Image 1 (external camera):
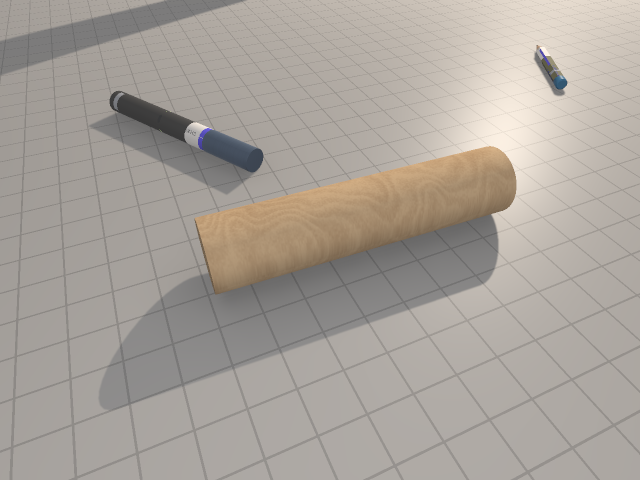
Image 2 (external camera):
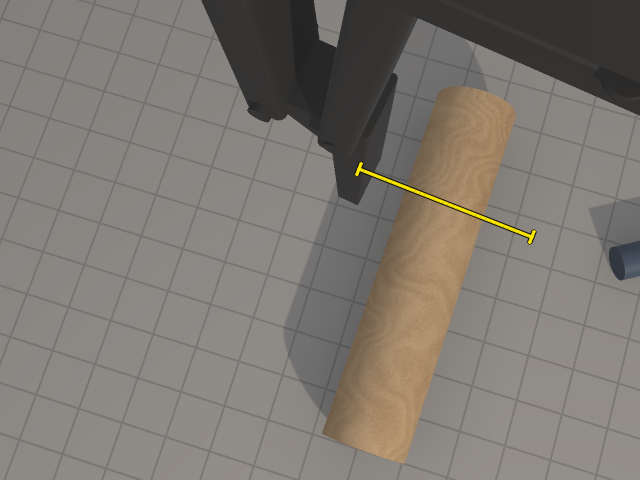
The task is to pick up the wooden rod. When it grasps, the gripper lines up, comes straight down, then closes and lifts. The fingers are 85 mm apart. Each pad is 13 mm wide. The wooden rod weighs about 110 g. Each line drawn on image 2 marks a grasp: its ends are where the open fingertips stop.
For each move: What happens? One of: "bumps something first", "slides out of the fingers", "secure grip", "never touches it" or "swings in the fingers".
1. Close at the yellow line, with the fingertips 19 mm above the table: secure grip
